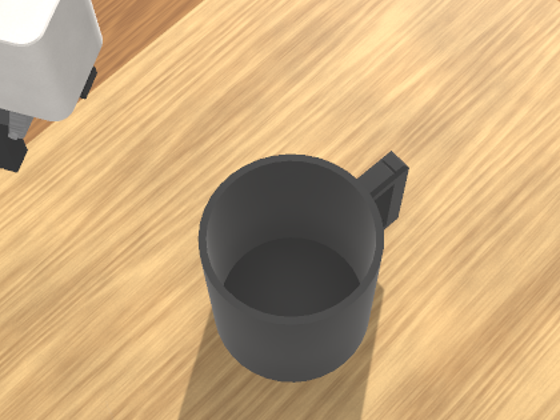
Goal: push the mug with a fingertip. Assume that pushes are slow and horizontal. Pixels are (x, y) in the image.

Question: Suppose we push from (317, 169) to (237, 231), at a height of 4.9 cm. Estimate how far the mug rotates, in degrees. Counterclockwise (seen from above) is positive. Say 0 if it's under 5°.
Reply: 34

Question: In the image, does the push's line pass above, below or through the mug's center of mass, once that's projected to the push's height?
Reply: Above it

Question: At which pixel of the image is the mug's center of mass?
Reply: (301, 271)

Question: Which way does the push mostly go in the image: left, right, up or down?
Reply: left
